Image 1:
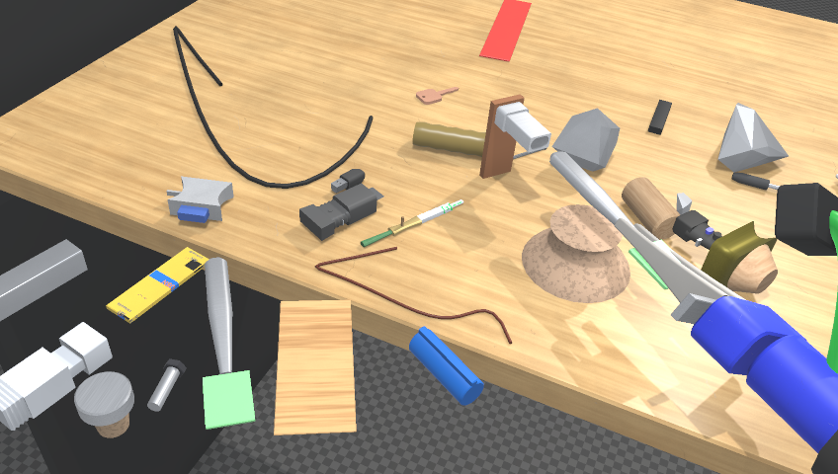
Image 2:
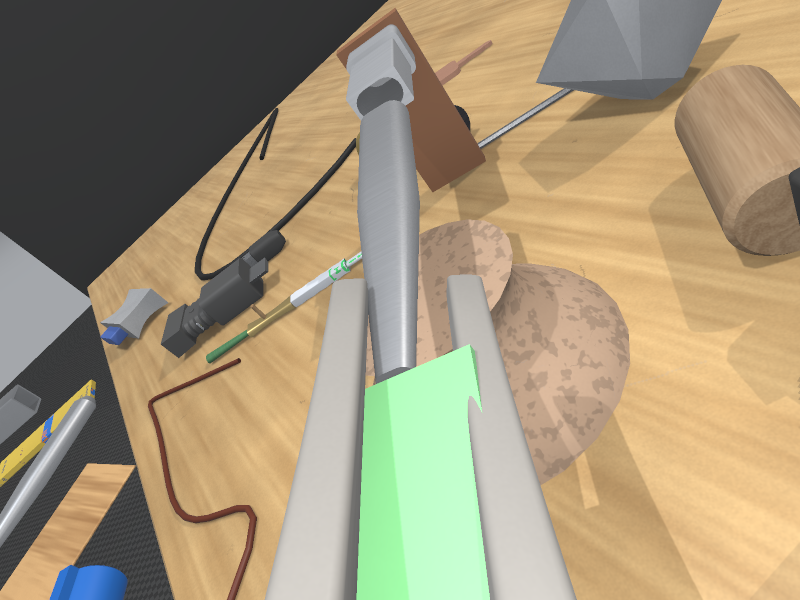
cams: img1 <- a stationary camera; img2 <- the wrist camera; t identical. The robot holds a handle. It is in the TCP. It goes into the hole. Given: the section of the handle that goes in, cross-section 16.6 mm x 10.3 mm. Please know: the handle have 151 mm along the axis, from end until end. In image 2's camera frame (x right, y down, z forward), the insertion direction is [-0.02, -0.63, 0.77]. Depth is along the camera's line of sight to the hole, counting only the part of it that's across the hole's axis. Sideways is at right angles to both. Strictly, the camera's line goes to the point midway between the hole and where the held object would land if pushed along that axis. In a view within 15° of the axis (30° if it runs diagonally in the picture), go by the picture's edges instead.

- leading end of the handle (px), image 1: (555, 155)
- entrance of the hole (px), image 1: (539, 142)
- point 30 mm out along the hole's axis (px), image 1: (561, 163)
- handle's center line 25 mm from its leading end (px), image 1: (573, 173)
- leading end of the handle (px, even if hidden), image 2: (384, 116)
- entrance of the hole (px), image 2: (379, 98)
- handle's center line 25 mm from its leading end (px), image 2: (385, 151)
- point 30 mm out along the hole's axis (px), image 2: (378, 132)
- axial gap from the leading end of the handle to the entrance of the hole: 19.2 mm
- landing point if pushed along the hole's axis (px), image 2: (384, 95)
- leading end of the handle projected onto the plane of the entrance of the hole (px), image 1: (541, 142)

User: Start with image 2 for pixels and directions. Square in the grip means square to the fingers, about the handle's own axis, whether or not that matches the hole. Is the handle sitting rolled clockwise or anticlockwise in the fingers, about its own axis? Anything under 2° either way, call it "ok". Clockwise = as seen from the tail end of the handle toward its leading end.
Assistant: anticlockwise

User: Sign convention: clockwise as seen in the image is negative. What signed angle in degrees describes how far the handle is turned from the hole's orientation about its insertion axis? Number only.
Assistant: -2

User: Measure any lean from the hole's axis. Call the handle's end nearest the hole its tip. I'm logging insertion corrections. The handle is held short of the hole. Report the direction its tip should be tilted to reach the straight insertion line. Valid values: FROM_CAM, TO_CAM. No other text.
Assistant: FROM_CAM

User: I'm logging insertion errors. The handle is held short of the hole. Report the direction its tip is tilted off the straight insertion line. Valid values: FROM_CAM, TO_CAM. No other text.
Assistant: TO_CAM

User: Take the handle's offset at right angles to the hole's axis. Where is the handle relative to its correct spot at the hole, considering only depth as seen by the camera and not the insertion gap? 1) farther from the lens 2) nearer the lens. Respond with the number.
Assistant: 2

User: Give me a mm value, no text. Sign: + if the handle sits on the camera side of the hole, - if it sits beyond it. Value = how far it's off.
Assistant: 1.2

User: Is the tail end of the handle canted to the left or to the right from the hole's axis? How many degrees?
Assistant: 1° right

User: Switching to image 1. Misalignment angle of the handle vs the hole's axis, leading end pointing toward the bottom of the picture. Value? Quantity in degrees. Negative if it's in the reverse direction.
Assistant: -2

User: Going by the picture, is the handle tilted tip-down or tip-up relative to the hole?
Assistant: tip-up
